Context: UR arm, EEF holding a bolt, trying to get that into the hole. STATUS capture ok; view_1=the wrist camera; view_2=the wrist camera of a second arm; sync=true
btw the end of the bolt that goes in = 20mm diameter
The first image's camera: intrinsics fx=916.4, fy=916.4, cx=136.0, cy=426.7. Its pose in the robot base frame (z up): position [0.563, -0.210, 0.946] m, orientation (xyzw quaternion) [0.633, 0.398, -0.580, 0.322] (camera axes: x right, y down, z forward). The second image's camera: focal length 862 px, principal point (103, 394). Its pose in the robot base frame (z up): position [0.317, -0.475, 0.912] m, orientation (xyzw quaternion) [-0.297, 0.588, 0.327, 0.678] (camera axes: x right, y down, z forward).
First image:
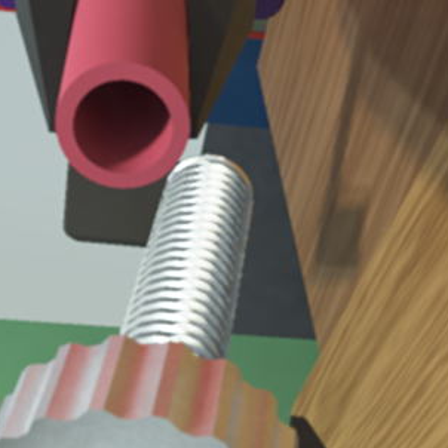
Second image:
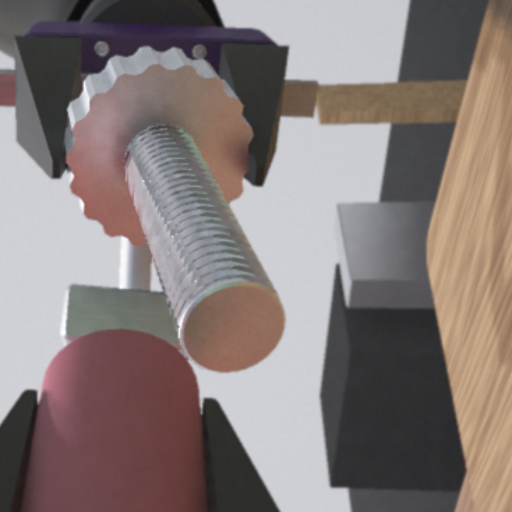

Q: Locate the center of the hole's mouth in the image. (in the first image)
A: (122, 128)
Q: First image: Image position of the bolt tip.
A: (209, 194)
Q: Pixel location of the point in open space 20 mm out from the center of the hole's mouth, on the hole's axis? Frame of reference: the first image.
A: (118, 176)
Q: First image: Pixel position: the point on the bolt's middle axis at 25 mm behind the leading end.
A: (194, 257)
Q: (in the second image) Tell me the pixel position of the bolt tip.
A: (233, 330)
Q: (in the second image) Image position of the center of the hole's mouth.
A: (120, 395)
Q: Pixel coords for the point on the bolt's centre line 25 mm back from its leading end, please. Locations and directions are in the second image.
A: (205, 264)
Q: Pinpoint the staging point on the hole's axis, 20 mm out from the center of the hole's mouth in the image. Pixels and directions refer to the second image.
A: (123, 336)
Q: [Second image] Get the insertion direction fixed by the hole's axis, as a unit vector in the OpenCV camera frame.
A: [-0.04, 0.59, -0.80]
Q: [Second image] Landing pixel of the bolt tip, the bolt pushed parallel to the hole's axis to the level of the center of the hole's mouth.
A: (235, 343)
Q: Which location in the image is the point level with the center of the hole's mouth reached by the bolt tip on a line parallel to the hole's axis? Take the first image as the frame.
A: (208, 184)
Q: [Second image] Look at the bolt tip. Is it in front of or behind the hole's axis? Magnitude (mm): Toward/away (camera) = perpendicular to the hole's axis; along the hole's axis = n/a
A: 10 mm in front
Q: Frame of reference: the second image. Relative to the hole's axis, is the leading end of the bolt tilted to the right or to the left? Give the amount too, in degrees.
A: 9 degrees right
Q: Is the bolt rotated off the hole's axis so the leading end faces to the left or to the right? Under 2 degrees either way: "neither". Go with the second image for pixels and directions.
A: right
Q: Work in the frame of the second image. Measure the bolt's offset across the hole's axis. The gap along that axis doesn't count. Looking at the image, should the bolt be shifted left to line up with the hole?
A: Yes
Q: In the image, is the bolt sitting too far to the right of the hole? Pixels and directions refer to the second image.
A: Yes
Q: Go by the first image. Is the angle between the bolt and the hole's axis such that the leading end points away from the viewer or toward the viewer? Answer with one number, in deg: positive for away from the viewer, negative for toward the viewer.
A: +1
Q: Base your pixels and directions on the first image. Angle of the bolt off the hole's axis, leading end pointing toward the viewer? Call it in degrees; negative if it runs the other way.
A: -1
